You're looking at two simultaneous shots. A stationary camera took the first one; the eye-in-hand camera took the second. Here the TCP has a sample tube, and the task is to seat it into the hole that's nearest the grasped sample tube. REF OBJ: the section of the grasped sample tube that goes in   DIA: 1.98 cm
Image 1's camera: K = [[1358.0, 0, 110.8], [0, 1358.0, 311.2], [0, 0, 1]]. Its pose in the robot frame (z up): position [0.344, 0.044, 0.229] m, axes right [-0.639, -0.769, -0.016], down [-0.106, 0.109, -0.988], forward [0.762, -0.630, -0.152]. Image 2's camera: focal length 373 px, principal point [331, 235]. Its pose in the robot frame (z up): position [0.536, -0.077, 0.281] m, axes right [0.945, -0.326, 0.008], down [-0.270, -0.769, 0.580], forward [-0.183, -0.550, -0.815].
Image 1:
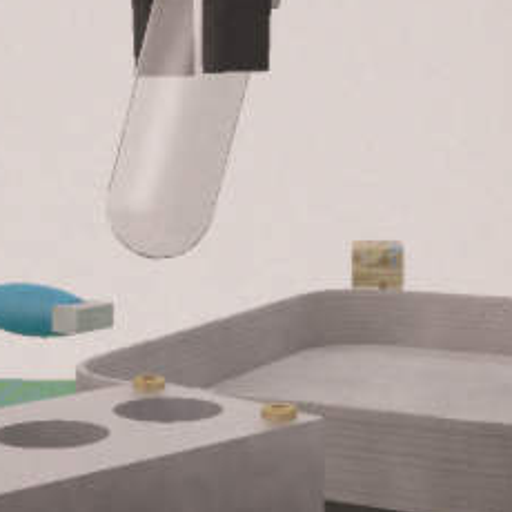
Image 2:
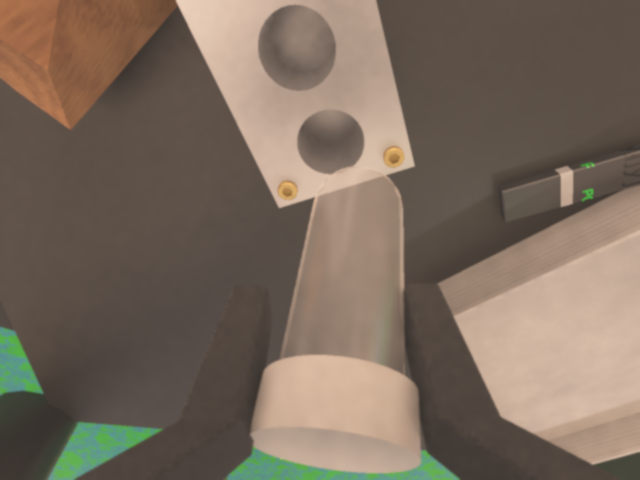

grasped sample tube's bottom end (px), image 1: [146, 256]
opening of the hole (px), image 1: [168, 409]
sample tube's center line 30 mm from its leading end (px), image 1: [187, 95]
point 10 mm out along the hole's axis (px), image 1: [167, 355]
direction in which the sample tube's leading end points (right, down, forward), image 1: [-0.24, 0.95, 0.19]
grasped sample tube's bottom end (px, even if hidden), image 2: [360, 182]
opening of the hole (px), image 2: [330, 143]
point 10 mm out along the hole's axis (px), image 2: [331, 157]
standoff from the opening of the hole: 27 mm
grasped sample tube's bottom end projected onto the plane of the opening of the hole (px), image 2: [353, 140]
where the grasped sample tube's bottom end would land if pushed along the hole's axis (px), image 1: [148, 402]
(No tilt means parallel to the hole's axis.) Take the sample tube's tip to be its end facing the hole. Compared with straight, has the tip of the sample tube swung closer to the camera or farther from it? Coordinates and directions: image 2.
closer
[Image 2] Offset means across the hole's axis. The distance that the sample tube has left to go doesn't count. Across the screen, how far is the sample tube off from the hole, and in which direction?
7 mm to the right
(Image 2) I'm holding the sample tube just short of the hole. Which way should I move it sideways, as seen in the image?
Left.
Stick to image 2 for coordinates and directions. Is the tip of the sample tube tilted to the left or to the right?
The tip is tilted to the right.
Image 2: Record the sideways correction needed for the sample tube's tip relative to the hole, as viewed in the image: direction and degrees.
Left, 8°
